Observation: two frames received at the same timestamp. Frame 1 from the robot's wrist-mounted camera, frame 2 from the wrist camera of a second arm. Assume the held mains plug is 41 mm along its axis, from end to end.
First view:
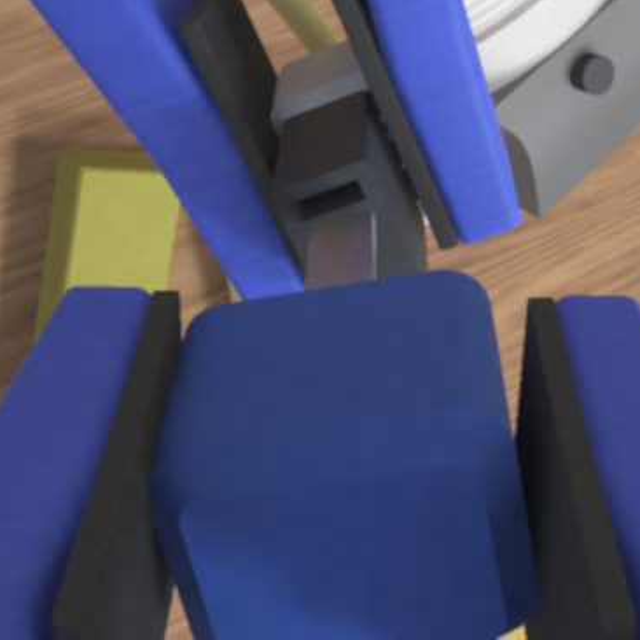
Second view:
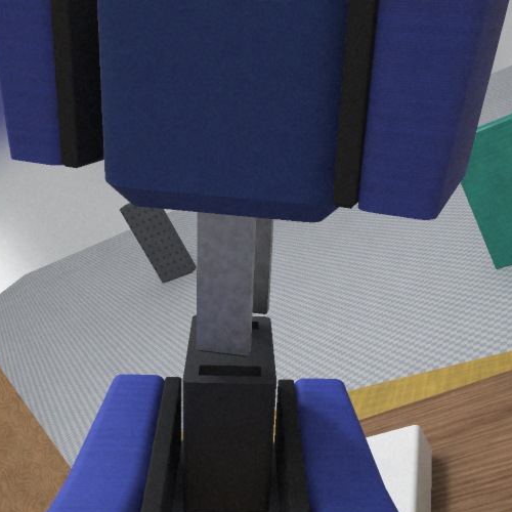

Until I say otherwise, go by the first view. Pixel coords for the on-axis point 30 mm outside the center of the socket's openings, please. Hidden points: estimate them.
[347, 439]
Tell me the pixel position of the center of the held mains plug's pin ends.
[354, 273]
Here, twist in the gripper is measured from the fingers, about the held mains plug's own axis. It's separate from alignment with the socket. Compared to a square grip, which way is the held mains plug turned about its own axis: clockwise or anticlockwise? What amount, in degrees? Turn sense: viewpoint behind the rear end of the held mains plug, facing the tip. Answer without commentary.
anticlockwise, 12°
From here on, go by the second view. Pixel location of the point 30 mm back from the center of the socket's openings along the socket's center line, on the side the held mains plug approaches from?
[237, 100]
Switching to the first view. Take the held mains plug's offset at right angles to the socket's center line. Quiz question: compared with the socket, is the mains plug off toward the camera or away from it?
Away from it
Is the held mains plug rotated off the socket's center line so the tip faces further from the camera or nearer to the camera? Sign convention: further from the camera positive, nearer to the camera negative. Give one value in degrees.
0
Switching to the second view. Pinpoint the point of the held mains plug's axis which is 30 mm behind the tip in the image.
[242, 86]
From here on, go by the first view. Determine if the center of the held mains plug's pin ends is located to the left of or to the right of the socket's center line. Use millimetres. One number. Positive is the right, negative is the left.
0.3
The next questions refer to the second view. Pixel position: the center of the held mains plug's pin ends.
[235, 330]
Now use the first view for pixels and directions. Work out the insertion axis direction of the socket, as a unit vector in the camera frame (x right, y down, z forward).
[-0.03, -0.42, 0.91]
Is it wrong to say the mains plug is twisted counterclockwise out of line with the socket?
Yes
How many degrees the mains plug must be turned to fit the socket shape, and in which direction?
12° counterclockwise
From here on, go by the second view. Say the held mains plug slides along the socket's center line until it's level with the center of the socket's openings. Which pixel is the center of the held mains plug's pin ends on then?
[234, 340]
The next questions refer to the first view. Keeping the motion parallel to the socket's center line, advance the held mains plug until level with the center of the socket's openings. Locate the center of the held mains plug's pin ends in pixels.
[355, 266]
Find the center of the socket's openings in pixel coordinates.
[352, 251]
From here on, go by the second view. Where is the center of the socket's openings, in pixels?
[230, 346]
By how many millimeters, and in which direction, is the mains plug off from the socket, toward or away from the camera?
1.8 mm away from the camera
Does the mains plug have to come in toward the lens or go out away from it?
in
